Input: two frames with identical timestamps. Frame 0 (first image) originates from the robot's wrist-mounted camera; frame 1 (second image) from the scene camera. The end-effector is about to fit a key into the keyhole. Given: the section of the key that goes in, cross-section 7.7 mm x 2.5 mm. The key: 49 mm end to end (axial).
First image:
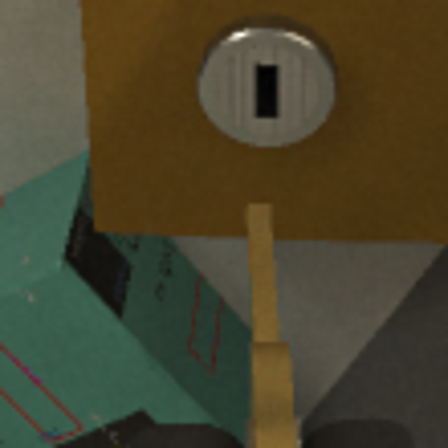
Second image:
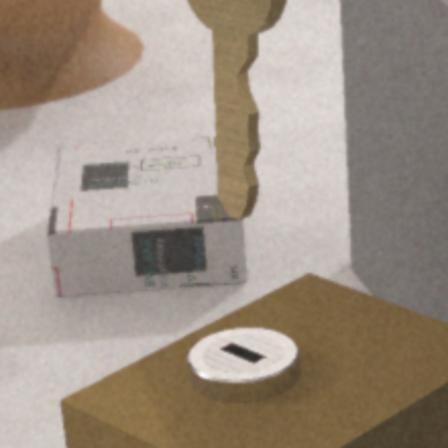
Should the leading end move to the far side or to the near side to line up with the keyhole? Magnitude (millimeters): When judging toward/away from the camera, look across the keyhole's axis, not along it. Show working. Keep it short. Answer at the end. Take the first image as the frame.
The first image: leading end at (257, 215), keyhole at (266, 91)
The second image: leading end at (240, 216), keyhole at (243, 353)
Let g be the gap along the axis, d the offset away from the first image's camera, and s the offset to the right in the first image
s ≈ 0.4 mm
In the first image it looks 14.9 mm out along the axis: 0.54 g + 0.84 d = 14.9
In the second image it looks 21.9 mm out along the axis: 0.88 g - 0.37 d + 0.3 s = 21.9
Solving: g = 25.4 mm, d = 1.4 mm
=> 1.4 mm to the near side
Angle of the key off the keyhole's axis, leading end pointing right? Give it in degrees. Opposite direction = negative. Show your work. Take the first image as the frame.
Leading end at (257, 215)
30 mm back along its center line: (267, 382)
If it were straight, that would be at (241, 389)
The difference has a component of 25.3 px right
At about 9.81 px/mm, that's 25.3 / 9.81 = 2.6 mm
Its back end leans asin(2.6 / 30) = 5° that way, so its leading end points left
=> -5
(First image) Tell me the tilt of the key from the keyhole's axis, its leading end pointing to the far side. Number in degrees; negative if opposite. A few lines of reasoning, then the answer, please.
If it were straight, the key would be seen about 37° from end-on
It's seen about 35° from end-on
Its back end leans 37 - 35 = 2° to the near side, so its leading end points to the far side
=> 2
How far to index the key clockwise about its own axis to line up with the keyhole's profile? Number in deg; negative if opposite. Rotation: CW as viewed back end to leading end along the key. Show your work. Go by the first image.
Across its leading end, its midline runs from (247, 216) to (268, 215)
Matched to the keyhole, that would run from (247, 216) to (268, 215)
So it's rolled about 0°
=> 0
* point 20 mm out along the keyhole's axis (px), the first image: (258, 178)
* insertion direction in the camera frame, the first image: [0.09, -0.38, 0.92]
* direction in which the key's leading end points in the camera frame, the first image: [0.00, -0.35, 0.94]
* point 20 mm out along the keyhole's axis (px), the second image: (234, 245)
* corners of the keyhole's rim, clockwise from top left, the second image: (218, 349), (232, 342), (267, 357), (254, 364)
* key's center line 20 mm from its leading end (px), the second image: (236, 95)
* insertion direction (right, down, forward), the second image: [0.05, 0.88, 0.48]
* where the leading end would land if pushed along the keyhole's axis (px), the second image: (250, 355)
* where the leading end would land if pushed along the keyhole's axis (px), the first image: (268, 101)
